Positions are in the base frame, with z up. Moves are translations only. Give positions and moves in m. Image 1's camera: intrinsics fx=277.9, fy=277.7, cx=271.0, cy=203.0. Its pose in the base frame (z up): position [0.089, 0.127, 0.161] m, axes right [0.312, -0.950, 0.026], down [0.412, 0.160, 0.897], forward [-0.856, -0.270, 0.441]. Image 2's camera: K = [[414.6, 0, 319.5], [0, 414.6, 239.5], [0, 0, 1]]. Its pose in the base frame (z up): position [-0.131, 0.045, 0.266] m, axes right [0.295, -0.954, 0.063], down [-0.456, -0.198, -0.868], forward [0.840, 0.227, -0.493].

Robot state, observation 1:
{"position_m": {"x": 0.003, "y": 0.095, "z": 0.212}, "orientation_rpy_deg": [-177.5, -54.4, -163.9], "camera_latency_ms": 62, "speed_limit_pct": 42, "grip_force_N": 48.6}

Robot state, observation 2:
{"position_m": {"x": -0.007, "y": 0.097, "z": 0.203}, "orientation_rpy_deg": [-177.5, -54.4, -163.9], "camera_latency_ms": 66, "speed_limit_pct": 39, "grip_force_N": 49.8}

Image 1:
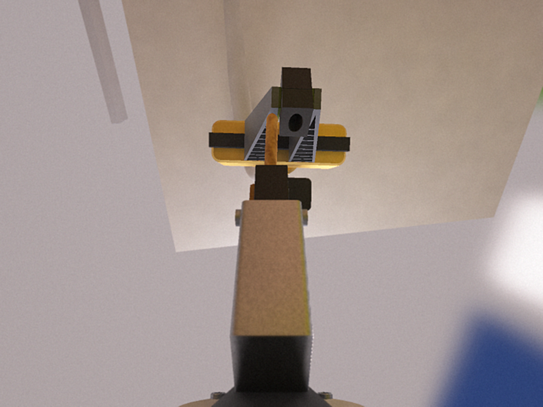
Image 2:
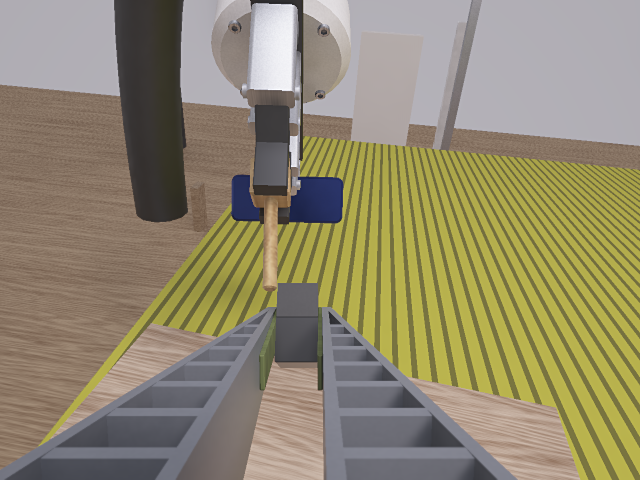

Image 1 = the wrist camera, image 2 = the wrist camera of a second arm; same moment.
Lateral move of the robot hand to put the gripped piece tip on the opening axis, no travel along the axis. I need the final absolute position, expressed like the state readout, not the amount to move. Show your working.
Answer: Now at {"x": -0.007, "y": 0.097, "z": 0.203}
Move by {"x": 0.001, "y": -0.010, "z": 0.003}
x: -0.007 + 0.001 = -0.006
y: 0.097 - 0.010 = 0.087
z: 0.203 + 0.003 = 0.206
Answer: {"x": -0.006, "y": 0.087, "z": 0.206}
